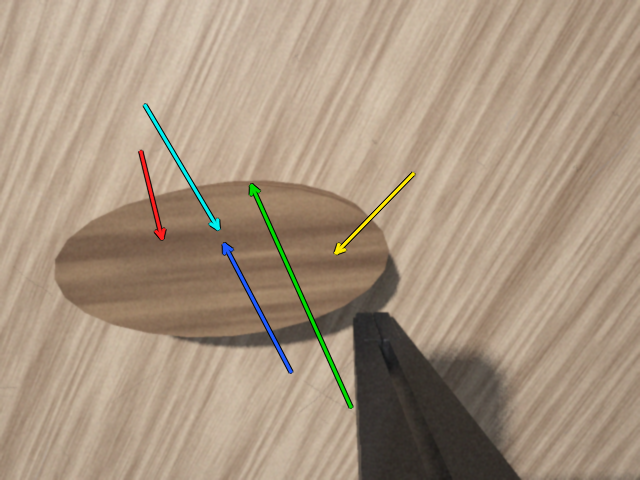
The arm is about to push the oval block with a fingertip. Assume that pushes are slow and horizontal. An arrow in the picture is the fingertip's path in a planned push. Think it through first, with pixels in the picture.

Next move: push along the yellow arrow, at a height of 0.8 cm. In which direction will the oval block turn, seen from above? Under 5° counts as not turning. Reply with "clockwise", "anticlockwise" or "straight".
Center of mass: (230, 254)
Path: (413, 173) to (336, 252)
Looking along the push, its line passes 2.9 cm left of the center of mass.
Pushing on the left turns it clockwise.
Answer: clockwise
